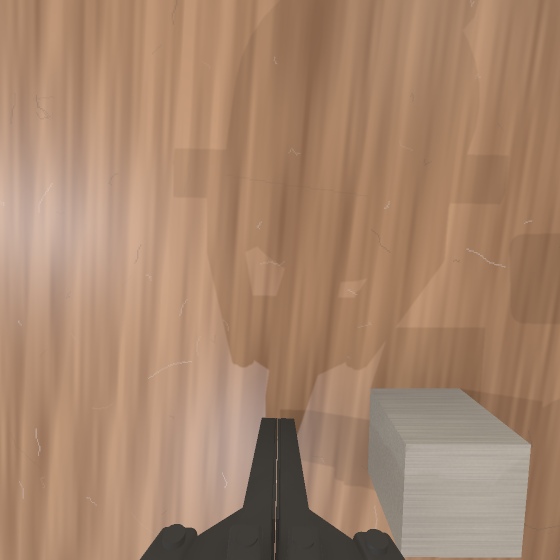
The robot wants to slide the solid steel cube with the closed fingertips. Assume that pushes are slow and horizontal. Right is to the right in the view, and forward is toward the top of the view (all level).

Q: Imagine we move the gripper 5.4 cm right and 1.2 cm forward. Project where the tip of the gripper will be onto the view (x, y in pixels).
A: [423, 412]

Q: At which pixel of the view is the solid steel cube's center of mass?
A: [434, 460]

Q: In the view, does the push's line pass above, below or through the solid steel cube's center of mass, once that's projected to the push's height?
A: Above it

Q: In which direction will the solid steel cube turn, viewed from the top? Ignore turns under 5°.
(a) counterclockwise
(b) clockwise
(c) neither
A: b
